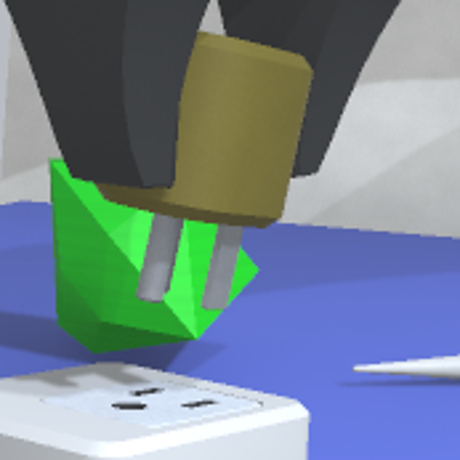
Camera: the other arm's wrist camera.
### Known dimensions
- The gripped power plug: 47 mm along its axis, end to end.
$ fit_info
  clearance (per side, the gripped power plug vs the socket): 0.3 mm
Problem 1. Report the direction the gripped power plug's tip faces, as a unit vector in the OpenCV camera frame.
[-0.21, 0.98, -0.05]

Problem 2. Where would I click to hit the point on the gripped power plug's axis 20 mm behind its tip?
x=191, y=190

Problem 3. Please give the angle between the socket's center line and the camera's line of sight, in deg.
78.2°

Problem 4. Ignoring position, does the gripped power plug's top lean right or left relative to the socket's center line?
right

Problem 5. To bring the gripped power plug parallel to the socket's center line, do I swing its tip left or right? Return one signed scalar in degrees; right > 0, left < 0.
8.4

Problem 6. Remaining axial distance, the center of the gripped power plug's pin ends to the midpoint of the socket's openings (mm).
17.8 mm

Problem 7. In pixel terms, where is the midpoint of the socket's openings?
x=152, y=401

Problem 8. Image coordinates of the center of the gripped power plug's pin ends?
x=167, y=301

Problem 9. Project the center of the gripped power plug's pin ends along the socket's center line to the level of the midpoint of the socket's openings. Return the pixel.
x=161, y=401

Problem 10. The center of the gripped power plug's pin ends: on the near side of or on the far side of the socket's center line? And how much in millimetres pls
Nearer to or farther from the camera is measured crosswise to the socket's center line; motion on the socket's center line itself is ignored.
Hard to tell from this view: somewhere between 4.0 mm to the near side and 6.0 mm to the far side. A closer look or another angle would help.

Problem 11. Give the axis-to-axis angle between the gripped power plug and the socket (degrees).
8.6°
